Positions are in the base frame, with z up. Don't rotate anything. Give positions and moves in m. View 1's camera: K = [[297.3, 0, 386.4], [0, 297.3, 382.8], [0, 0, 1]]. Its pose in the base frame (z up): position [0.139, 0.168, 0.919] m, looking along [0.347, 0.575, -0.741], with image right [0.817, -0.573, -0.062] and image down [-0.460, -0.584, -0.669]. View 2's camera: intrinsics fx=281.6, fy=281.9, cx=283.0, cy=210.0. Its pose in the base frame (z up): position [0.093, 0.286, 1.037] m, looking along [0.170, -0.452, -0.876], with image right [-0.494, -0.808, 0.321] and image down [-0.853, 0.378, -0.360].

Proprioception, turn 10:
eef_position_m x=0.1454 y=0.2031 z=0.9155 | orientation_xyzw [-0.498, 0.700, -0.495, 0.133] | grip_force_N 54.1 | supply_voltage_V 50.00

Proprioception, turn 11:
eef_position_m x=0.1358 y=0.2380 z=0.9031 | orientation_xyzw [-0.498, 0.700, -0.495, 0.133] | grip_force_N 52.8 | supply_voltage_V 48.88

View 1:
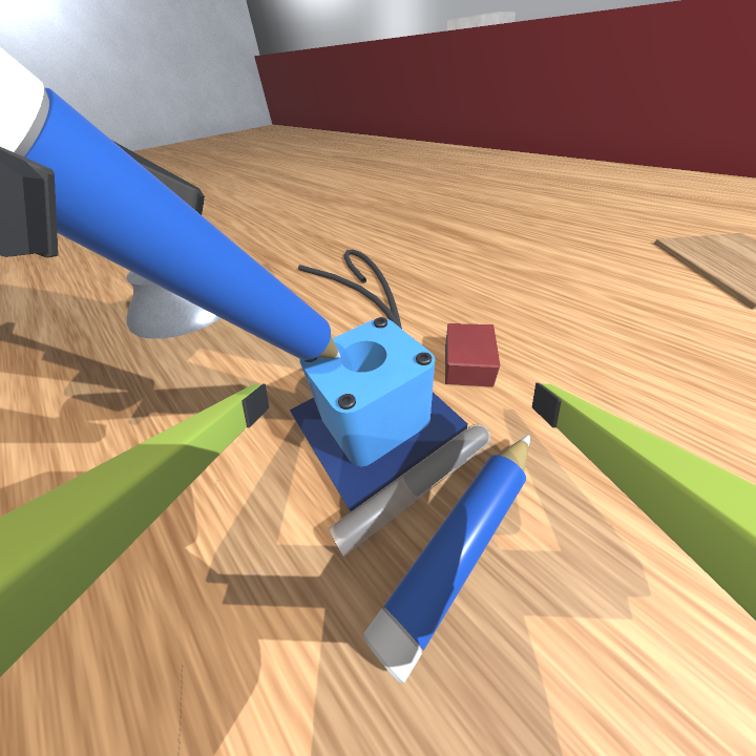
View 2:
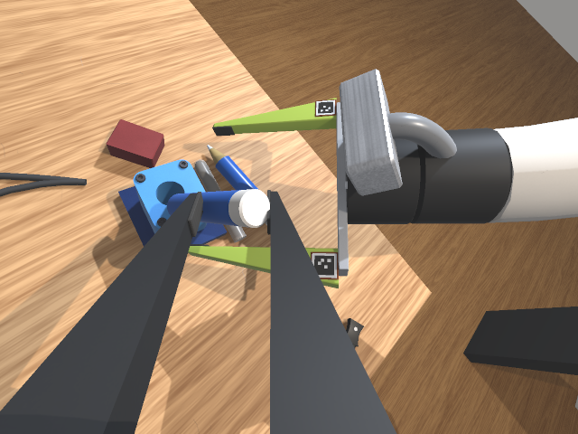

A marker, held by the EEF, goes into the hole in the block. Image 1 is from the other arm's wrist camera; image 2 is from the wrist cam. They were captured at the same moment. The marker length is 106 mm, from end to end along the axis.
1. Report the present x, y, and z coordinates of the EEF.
x=0.1358 y=0.2380 z=0.9031
